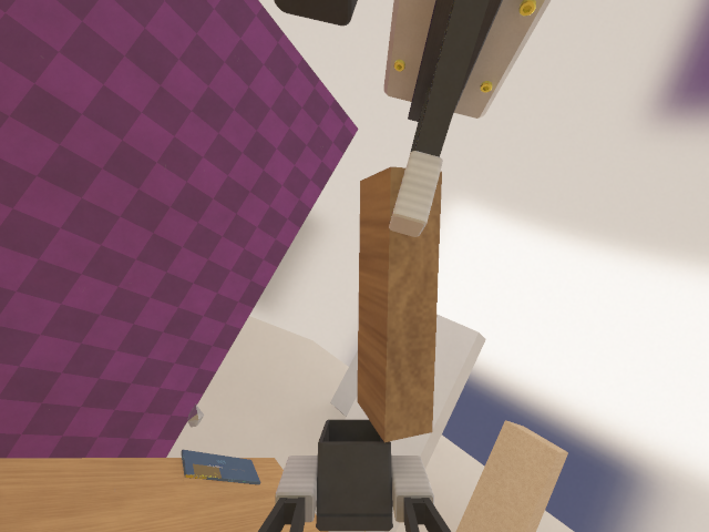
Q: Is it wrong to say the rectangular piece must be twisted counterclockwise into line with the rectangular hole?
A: Yes
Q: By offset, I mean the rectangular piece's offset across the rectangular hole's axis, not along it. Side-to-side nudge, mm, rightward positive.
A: -13.2 mm
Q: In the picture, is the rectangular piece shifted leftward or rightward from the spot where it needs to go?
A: It's shifted rightward.
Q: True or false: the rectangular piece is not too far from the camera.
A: True
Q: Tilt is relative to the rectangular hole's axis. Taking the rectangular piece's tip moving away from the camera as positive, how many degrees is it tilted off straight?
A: 19°
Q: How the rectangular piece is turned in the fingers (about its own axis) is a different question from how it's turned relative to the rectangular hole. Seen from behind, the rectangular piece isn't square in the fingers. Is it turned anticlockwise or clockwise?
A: anticlockwise
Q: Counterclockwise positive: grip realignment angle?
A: -19°
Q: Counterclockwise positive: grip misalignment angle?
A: +19°
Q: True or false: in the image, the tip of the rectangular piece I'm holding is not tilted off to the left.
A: False
